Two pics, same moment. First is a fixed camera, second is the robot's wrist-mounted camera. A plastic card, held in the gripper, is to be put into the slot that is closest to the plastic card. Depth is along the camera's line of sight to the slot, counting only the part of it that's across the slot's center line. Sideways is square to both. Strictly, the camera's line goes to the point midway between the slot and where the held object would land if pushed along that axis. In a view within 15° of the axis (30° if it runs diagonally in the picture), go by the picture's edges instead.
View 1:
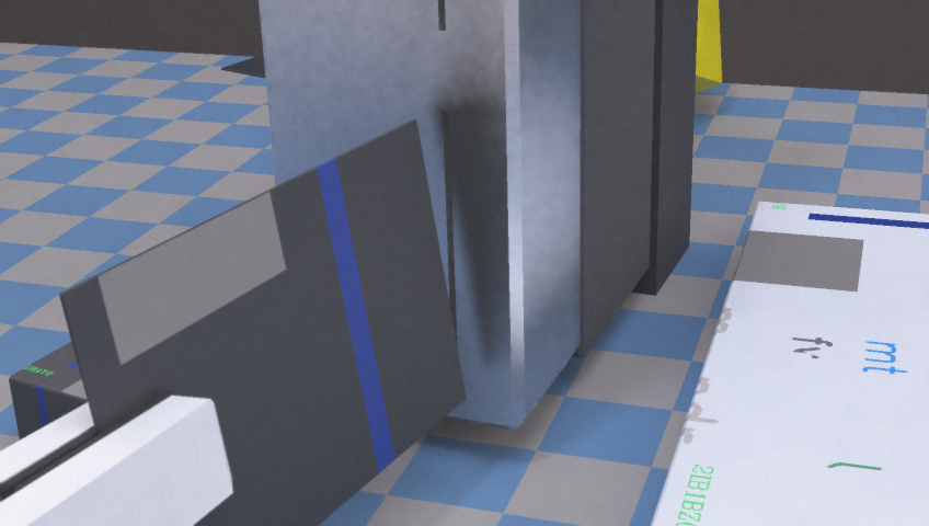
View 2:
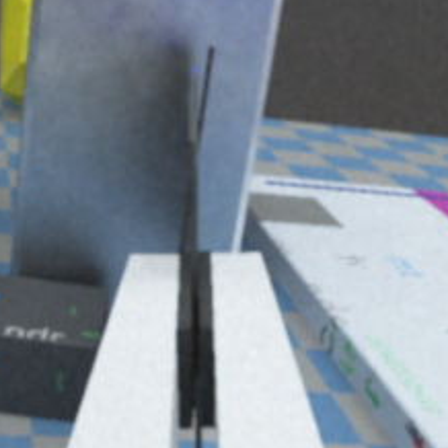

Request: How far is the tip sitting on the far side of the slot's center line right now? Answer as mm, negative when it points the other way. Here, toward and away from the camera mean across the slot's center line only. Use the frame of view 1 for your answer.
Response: -0.1
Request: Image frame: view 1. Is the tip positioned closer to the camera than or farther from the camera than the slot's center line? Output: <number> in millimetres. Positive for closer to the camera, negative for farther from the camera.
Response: +0.1
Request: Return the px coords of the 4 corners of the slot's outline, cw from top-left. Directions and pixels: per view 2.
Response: x=208, y=51, x=214, y=52, x=179, y=282, x=173, y=282
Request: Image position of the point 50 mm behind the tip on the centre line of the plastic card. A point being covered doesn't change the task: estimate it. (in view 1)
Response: x=275, y=374
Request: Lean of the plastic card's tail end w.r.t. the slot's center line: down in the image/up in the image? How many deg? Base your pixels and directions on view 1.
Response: Up, 6 deg
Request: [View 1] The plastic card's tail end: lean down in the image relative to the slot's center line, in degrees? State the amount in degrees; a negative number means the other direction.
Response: -6
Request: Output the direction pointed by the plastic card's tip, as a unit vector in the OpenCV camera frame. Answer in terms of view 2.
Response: [-0.01, -0.36, 0.93]
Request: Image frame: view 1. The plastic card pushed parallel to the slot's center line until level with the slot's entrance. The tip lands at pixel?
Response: x=451, y=252
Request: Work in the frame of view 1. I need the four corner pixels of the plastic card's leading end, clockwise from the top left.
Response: x=414, y=126, x=418, y=126, x=465, y=391, x=461, y=391
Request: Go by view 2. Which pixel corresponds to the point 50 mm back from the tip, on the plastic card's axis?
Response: x=196, y=251
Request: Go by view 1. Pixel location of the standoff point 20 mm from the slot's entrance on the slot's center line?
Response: x=405, y=295
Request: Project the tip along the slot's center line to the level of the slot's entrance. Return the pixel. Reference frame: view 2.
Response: x=193, y=172
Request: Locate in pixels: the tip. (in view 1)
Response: x=440, y=262
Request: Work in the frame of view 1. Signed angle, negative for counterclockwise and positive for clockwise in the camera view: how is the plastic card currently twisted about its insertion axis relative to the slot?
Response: -9°
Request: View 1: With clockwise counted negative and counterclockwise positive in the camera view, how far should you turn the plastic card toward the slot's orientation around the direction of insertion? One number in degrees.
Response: -9°
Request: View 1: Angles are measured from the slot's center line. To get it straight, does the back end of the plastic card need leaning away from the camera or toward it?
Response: Toward the camera
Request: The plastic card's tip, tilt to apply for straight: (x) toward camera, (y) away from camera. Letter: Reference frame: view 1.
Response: y
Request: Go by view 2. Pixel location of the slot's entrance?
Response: x=193, y=172
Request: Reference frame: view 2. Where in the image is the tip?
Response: x=196, y=178
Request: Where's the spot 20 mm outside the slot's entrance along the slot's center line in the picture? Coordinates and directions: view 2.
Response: x=204, y=199
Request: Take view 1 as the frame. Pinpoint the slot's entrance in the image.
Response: x=450, y=252
